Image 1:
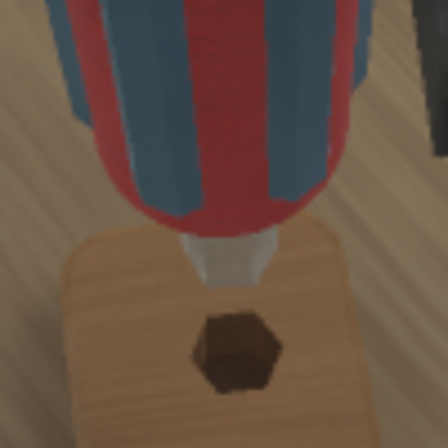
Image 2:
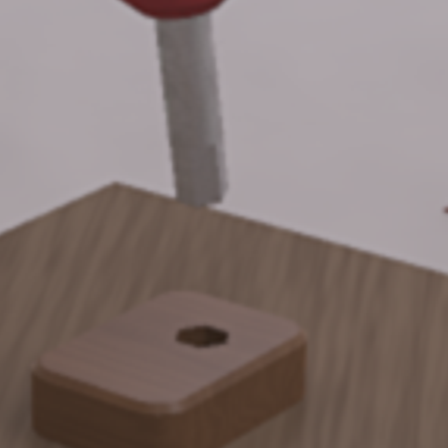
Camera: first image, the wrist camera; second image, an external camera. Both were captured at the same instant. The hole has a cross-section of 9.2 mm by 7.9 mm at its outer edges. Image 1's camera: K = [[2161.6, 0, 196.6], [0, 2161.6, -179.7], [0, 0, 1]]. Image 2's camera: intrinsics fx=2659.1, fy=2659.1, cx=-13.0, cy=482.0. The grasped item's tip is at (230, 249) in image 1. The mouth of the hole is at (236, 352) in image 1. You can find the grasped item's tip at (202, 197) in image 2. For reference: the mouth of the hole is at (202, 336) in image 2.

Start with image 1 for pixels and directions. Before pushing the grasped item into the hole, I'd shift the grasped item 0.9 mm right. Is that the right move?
Not yet. Swing the grasped item's top 8° to the far side, pivoting on its bottom. Turn it 8° counterclockwise, as seen from its top. Then make that move, and slide it straight in.
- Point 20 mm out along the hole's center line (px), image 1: (240, 263)
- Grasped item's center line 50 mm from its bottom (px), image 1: (214, 30)
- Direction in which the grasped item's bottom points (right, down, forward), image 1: [0.04, 0.47, 0.88]
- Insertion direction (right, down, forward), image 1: [0.00, 0.59, 0.81]
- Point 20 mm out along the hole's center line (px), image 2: (205, 215)
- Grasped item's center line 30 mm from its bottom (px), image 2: (181, 10)
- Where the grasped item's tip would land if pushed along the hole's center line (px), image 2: (199, 334)
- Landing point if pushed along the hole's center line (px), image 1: (227, 350)

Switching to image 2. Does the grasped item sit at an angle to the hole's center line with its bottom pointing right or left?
Right

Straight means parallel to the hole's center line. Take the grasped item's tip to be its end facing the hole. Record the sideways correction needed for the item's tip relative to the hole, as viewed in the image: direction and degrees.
Left, 7°
